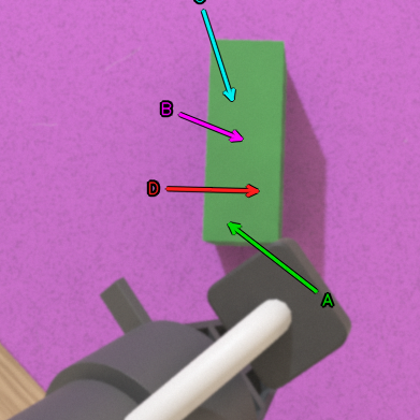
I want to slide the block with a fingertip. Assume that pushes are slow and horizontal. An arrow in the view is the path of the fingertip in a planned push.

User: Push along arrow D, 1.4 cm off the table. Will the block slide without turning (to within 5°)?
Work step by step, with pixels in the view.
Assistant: The push goes from (167, 188) to (256, 191).
In the view, it goes mostly right.
The center of mass is at (247, 147). Projected to the push's height, it's at (249, 151).
The push's line passes below the center of mass.
Pushing right, below the center of mass, turns it counterclockwise.
Answer: No.
